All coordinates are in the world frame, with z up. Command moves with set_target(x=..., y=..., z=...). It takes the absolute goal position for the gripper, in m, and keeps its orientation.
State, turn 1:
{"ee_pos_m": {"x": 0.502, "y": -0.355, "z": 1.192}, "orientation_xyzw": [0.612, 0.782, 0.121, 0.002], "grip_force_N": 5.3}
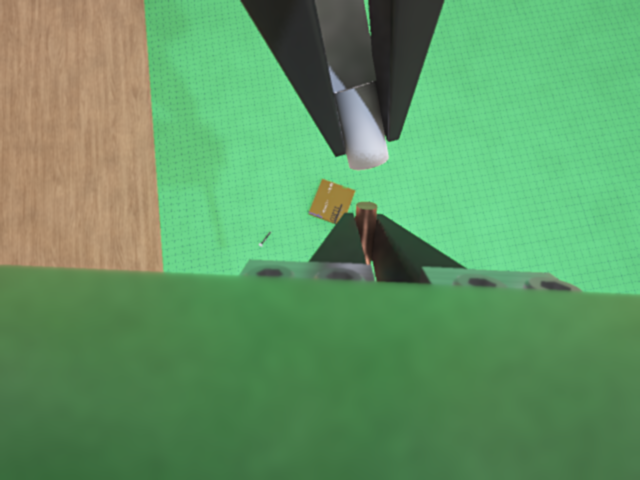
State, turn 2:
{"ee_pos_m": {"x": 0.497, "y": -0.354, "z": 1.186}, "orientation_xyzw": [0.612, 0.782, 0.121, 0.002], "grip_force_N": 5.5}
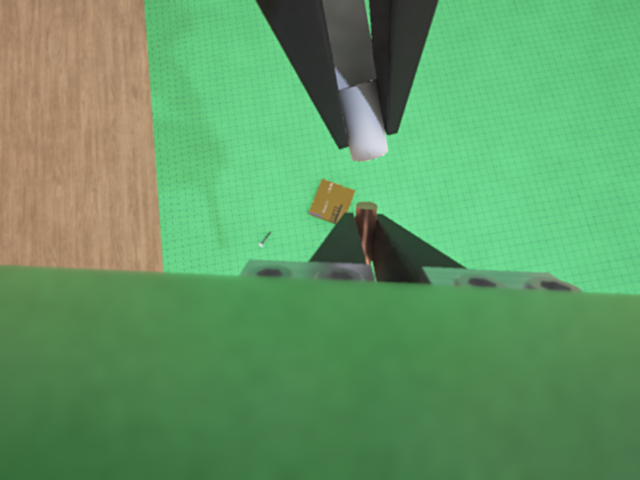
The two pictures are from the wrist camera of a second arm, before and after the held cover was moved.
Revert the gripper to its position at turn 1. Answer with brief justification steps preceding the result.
Now at {"x": 0.497, "y": -0.354, "z": 1.186}
Move by {"x": 0.005, "y": -0.001, "z": 0.006}
x: 0.497 + 0.005 = 0.502
y: -0.354 - 0.001 = -0.355
z: 1.186 + 0.006 = 1.192
Final answer: set_target(x=0.502, y=-0.355, z=1.192)

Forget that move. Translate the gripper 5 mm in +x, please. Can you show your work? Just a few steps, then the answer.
Now at {"x": 0.497, "y": -0.354, "z": 1.186}
Move by {"x": 0.005, "y": 0.000, "z": 0.000}
x: 0.497 + 0.005 = 0.502
y: -0.354 + 0.000 = -0.354
z: 1.186 + 0.000 = 1.186
Final answer: set_target(x=0.502, y=-0.354, z=1.186)
